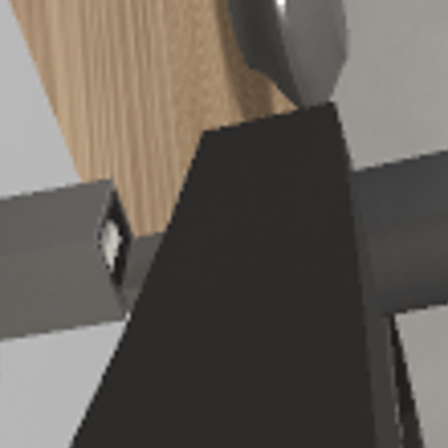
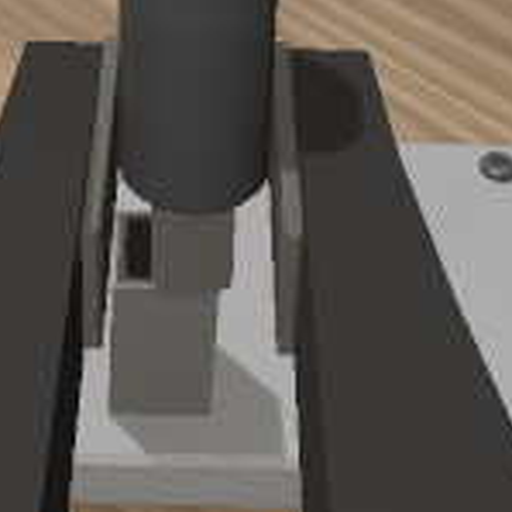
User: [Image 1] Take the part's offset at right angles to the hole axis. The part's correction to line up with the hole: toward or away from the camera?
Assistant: Away
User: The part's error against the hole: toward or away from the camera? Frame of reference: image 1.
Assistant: Toward
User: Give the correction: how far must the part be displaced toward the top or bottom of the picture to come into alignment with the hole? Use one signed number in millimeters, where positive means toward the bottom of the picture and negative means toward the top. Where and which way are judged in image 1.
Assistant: -4.7 mm
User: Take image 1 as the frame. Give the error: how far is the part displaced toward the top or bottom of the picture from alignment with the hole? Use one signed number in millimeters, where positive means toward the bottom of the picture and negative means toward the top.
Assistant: +4.7 mm
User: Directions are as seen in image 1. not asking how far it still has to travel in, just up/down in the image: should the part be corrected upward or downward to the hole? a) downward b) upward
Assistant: b
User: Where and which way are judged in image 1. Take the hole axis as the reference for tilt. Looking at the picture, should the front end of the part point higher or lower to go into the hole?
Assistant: higher
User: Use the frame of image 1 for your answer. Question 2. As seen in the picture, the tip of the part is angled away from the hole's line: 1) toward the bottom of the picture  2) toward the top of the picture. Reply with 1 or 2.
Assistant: 1
